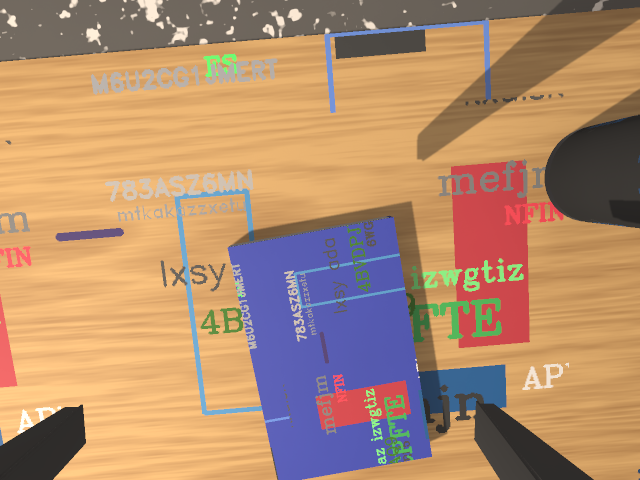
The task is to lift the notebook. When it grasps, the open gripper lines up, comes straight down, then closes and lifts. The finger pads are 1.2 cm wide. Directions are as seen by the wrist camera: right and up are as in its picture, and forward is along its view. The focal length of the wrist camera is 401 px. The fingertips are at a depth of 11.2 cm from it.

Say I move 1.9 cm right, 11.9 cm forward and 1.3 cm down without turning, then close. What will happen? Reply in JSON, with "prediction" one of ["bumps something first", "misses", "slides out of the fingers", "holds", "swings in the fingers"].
{"prediction": "holds"}
